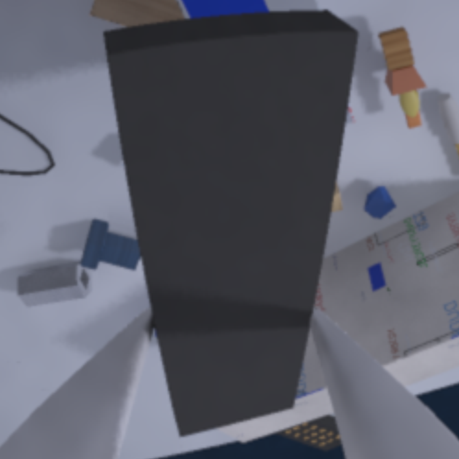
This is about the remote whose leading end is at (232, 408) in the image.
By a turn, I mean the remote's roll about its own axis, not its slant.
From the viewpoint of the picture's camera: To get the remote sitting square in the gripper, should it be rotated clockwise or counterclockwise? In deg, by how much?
16° clockwise

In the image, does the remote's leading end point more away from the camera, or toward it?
Away

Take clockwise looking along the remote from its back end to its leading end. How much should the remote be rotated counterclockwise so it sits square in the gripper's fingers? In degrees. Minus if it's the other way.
-16
